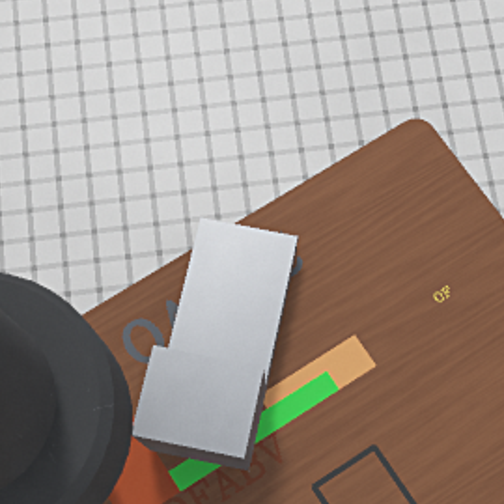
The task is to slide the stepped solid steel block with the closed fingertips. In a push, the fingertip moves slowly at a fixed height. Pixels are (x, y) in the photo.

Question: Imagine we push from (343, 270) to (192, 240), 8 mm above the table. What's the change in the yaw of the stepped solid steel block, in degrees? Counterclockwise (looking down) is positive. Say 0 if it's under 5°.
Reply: 37
